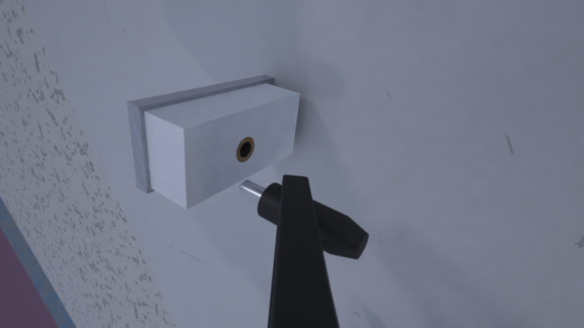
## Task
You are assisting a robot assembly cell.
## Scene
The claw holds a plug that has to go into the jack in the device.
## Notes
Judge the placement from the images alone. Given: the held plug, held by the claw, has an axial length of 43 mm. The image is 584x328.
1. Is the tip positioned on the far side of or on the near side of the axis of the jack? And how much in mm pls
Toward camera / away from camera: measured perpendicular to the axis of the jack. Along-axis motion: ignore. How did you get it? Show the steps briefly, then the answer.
Tip at [243, 186], jack at [245, 149]
Gap along the axis ≈ 7.2 mm
Pushed straight in, it lands at [226, 178]
Its miss has a component of 4.2 px to the near side
Scale that way ≈ 1.74 px/mm
Offset = 4.2 / 1.74 = 2.4 mm
So: near side, 2.4 mm
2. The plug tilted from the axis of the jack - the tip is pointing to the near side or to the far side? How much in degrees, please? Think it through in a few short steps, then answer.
If it were straight, the plug would be seen about 57° from end-on
It's seen about 57° from end-on
Its tail end leans 57 - 57 = 0°
So: 0°
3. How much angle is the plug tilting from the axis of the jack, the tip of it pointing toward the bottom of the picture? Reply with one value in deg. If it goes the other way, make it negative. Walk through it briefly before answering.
Tip at [243, 186]
30 mm back along its center line: [321, 226]
If it were straight, that would be at [321, 226]
The difference has a component of 0.0 px toward the bottom of the picture
At about 3.51 px/mm, that's 0.0 / 3.51 = 0.0 mm
Its tail end leans asin(0.0 / 30) = 0° that way
So: 0
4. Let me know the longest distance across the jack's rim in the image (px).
17 px
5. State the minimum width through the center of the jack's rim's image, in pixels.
10 px
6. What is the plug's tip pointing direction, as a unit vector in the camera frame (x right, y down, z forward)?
[-0.82, -0.35, 0.46]
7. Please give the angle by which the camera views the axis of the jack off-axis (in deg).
54°
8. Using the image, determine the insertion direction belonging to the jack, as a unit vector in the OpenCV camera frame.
[-0.82, -0.35, 0.46]
